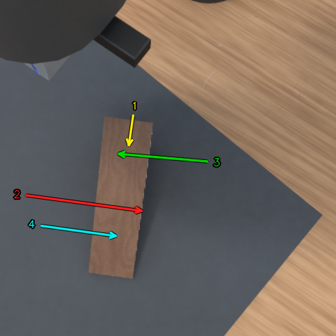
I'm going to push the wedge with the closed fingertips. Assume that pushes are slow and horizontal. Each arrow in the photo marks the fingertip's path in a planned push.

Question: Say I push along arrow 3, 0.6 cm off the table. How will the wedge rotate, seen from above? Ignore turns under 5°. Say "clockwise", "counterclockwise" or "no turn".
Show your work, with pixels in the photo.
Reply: The push goes from (206, 161) to (118, 153).
In the photo, it goes mostly left.
The center of mass is at (122, 183). Projected to the push's height, it's at (123, 187).
The push's line passes above the center of mass.
Pushing left, above the center of mass, turns it counterclockwise.
Answer: counterclockwise
